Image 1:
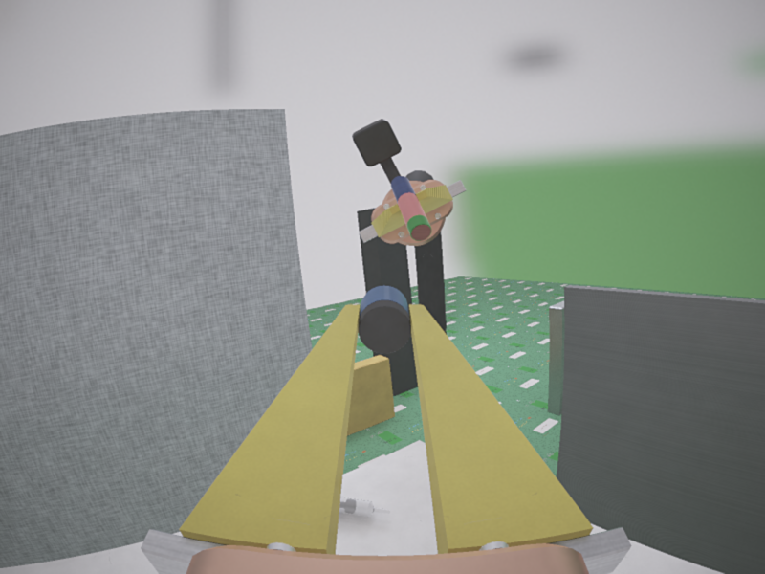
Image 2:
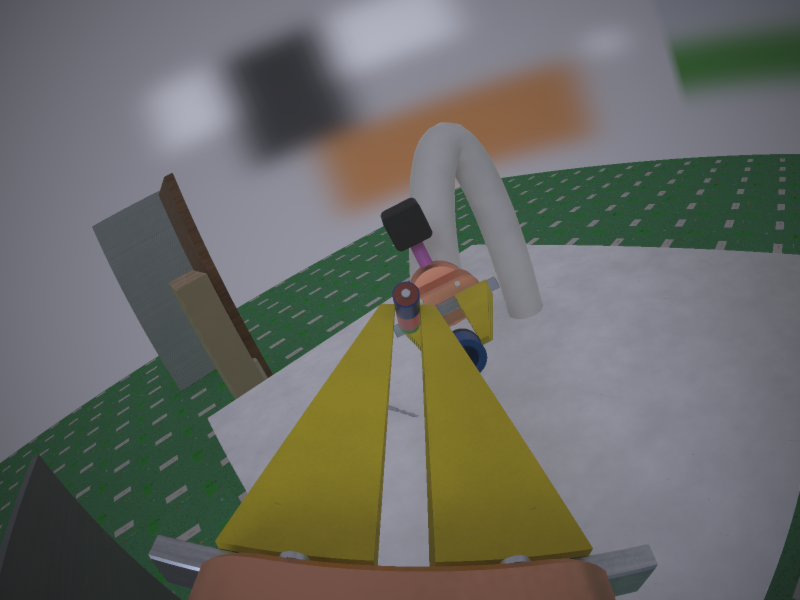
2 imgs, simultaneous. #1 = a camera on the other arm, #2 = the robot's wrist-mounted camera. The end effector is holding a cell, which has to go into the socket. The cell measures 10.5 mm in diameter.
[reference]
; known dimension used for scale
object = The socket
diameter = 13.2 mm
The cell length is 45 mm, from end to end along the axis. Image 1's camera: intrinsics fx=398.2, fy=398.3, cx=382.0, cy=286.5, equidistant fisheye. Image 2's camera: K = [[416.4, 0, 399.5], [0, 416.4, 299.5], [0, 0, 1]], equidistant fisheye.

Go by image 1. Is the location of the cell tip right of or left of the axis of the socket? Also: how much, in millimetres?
Right, 22.8 mm
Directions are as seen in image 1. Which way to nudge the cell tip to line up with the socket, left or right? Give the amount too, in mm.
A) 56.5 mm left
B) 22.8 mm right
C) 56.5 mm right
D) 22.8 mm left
D
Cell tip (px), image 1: (421, 232)
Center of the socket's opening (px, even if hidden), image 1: (384, 307)
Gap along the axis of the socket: 10.9 mm
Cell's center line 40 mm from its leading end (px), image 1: (401, 187)
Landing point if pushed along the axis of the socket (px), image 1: (423, 238)
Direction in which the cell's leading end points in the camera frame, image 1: [0.19, 0.71, -0.68]
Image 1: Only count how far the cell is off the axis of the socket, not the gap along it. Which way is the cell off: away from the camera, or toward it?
toward
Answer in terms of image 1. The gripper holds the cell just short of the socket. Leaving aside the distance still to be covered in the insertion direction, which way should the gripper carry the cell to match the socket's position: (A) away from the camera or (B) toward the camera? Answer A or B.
A
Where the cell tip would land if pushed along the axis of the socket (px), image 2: (409, 318)
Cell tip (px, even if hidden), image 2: (409, 323)
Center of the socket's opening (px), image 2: (467, 359)
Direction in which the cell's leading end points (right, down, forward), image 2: [0.05, 0.31, 0.95]
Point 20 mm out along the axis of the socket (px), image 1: (383, 291)
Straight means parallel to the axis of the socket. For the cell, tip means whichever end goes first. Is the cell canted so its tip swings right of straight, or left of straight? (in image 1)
Right
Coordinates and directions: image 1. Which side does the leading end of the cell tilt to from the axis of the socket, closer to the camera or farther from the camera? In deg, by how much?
Farther, 27.1 degrees
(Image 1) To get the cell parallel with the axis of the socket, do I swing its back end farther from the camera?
Yes
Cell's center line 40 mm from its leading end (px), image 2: (406, 297)
